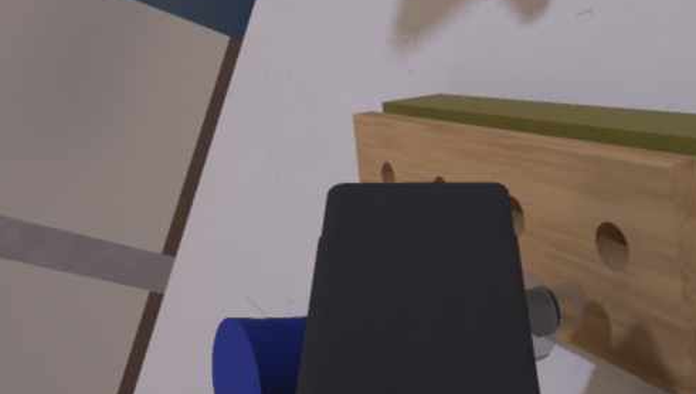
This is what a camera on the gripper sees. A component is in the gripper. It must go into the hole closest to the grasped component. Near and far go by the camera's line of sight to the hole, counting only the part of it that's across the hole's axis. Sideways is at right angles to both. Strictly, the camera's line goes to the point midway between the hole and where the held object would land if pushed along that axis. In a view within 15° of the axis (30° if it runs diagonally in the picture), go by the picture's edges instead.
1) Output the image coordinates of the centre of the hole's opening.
(611, 246)
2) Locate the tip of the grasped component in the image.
(573, 303)
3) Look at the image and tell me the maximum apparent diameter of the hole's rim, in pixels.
52 px
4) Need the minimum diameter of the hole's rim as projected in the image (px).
31 px
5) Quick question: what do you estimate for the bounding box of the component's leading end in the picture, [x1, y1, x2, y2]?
[557, 279, 590, 327]
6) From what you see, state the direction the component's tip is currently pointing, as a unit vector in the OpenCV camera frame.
[0.80, -0.01, 0.60]
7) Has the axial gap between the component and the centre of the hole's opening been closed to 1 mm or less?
No
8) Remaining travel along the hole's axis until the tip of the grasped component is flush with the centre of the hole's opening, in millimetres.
4.9 mm
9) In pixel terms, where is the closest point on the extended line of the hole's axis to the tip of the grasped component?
(583, 255)
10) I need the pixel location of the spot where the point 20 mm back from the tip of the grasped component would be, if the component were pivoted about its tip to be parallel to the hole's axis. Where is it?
(450, 343)
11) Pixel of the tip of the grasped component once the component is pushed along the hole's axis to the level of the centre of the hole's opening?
(600, 294)
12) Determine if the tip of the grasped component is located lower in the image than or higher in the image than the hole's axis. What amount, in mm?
Lower, 5.8 mm
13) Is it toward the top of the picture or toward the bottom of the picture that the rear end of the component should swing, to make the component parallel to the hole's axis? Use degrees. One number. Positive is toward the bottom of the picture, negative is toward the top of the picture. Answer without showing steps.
3
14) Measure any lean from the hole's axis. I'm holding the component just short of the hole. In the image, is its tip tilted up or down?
Down
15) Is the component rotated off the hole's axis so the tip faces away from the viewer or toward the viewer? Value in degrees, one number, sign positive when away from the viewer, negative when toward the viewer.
9
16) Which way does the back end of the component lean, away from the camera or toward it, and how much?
Toward the camera, 9 degrees.
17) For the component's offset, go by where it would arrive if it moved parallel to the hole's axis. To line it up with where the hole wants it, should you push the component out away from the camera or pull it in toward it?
Pull in
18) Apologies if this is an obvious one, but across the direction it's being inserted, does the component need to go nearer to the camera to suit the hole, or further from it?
nearer
